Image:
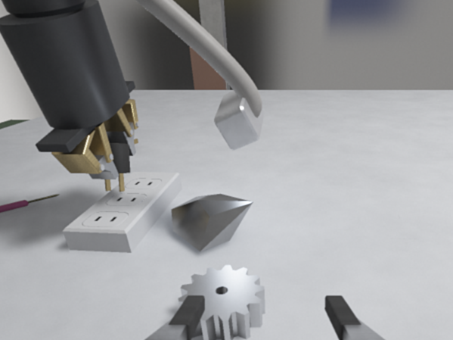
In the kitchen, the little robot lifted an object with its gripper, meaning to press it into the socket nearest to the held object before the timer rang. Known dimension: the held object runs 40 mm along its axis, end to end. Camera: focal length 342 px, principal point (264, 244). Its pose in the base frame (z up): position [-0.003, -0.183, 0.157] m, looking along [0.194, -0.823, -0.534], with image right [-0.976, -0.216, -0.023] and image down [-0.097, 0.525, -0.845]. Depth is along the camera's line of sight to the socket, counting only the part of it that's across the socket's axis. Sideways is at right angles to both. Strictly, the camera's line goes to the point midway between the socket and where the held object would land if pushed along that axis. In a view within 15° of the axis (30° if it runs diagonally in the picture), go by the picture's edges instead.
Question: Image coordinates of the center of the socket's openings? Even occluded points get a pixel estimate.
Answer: (126, 199)

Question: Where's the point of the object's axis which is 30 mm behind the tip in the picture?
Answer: (112, 155)

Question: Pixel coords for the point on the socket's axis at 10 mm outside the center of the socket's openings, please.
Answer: (123, 188)

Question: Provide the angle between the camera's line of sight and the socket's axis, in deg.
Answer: 68 degrees

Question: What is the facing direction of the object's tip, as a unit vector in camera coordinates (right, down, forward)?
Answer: [-0.03, 0.97, 0.25]

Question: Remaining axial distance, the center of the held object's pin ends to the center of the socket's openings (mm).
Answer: 7.4 mm

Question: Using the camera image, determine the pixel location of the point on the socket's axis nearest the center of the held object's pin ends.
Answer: (124, 191)

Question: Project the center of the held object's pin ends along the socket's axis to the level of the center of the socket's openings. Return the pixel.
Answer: (117, 199)

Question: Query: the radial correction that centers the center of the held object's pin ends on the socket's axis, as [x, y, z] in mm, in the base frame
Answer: [-8.6, -0.7, 0.0]

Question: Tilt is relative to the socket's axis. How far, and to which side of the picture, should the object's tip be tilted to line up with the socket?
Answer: 10° to the right

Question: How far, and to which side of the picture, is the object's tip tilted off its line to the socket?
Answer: 10° to the left

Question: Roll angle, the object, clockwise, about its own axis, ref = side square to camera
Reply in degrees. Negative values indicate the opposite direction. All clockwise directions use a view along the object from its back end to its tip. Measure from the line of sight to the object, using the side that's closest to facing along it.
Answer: +31

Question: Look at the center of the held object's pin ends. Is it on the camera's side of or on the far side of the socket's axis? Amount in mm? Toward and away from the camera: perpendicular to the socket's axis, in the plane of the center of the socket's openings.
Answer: Unclear from this view: probably between 1.0 mm to the camera's side and 9.0 mm to the far side. A closer look or another angle would help.

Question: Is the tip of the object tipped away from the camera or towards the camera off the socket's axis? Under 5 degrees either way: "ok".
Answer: Towards

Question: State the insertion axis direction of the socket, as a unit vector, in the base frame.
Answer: [0.00, 0.00, -1.00]

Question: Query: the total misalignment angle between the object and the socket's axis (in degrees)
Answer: 18 degrees
